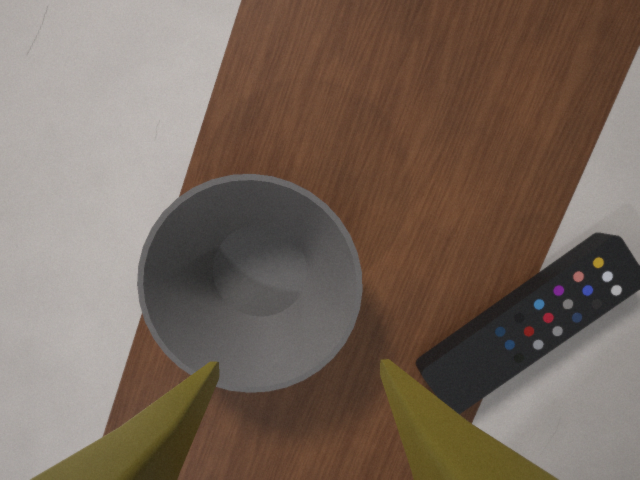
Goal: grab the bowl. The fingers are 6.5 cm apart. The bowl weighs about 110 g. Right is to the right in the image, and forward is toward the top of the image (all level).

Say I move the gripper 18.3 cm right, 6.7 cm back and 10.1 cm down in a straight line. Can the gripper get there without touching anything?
Yes
